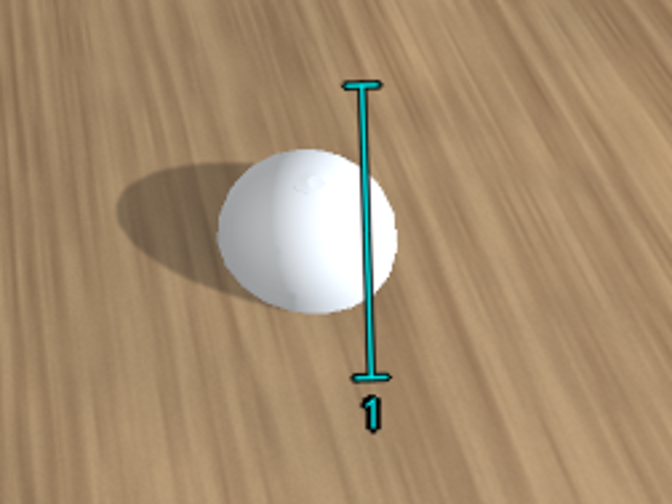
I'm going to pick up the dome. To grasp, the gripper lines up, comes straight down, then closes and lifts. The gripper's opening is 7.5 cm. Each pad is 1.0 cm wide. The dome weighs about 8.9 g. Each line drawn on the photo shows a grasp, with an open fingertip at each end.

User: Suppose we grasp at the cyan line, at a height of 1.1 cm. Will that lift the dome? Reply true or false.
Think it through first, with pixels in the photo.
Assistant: Open fingertips: (371, 377) and (362, 85)
Way in: clear.
The fingers overlap it by 0.7 cm from their tips.
They meet a corner or a slope.
That's too steep for friction to hold.
Answer: false
